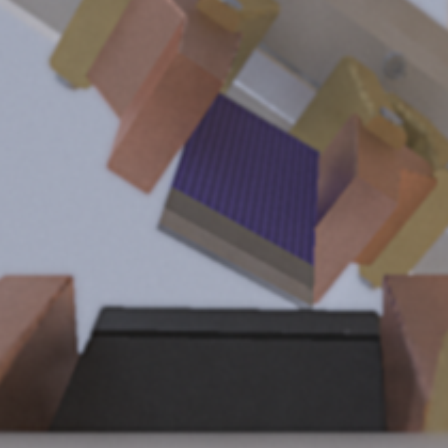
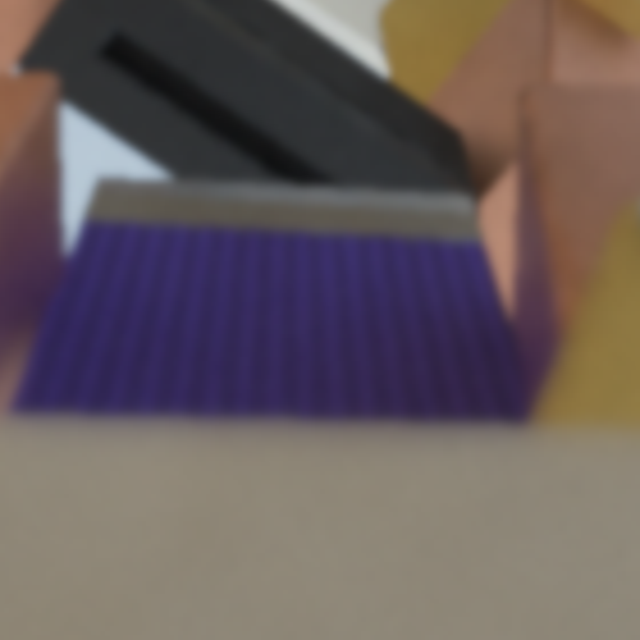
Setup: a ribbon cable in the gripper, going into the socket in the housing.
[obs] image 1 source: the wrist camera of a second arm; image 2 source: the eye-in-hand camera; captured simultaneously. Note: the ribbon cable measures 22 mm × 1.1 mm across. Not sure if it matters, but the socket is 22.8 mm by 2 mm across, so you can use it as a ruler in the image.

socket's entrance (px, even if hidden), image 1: (240, 346)
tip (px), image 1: (235, 268)
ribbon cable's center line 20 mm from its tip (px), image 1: (248, 196)
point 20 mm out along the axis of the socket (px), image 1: (254, 262)
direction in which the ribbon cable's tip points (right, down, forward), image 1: [-0.05, 0.55, -0.83]
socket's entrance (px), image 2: (251, 142)
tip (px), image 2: (284, 194)
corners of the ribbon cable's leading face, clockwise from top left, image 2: (97, 175), (470, 195), (469, 213), (97, 193)
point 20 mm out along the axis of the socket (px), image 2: (235, 227)
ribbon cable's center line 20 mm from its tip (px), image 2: (283, 289)
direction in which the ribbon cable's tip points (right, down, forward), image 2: [-0.04, -0.26, 0.97]
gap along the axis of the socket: 1.47 cm
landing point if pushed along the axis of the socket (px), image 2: (291, 135)
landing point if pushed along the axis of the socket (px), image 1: (222, 331)

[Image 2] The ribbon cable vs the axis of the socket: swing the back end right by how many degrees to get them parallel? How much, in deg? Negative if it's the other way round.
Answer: -1

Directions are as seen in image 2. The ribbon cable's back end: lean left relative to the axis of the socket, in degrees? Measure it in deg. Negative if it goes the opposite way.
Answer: -1

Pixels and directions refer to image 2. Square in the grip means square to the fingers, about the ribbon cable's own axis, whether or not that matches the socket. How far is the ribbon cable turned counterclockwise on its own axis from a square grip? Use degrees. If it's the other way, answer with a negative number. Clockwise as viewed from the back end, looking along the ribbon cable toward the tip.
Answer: -3

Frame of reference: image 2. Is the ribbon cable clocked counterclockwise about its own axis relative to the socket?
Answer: yes

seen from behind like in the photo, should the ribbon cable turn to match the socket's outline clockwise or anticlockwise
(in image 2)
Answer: clockwise

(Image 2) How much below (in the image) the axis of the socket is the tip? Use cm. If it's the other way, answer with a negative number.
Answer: -0.05

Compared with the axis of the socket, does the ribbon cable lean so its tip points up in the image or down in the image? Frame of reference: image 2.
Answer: down

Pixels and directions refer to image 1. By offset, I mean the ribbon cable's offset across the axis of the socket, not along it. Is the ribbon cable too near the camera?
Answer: Yes
